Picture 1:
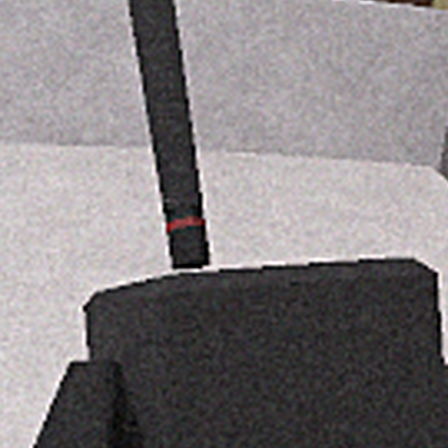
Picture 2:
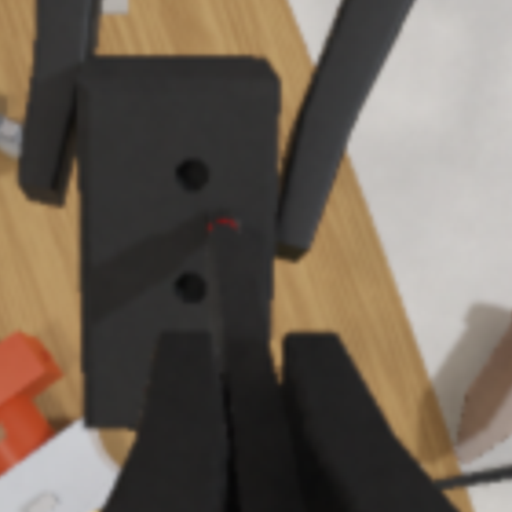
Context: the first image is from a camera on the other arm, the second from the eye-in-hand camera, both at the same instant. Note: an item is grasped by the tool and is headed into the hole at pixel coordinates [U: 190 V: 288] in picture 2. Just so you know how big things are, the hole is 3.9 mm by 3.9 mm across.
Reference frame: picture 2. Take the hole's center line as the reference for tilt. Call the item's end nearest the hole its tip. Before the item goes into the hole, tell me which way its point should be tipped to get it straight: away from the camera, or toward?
Away

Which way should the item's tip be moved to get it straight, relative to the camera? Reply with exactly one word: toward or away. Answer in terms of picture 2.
away

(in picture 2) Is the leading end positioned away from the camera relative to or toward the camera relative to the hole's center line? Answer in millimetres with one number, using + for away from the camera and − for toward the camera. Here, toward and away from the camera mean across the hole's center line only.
-8.1

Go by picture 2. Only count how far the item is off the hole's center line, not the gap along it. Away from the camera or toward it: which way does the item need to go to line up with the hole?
away
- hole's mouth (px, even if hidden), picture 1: x=205, y=277
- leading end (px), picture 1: x=191, y=266
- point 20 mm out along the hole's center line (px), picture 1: x=187, y=85
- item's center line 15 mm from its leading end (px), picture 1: x=168, y=116
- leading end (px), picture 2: x=221, y=221
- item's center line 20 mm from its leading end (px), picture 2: x=233, y=307
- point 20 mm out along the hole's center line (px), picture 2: x=195, y=350
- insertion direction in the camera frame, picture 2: [-0.02, -0.44, 0.90]
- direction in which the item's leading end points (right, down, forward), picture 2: [-0.03, -0.59, 0.80]
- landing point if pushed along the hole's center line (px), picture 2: x=221, y=219
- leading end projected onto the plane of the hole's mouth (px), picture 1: x=192, y=276

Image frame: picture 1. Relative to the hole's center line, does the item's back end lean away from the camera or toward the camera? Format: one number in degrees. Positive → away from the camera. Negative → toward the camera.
10
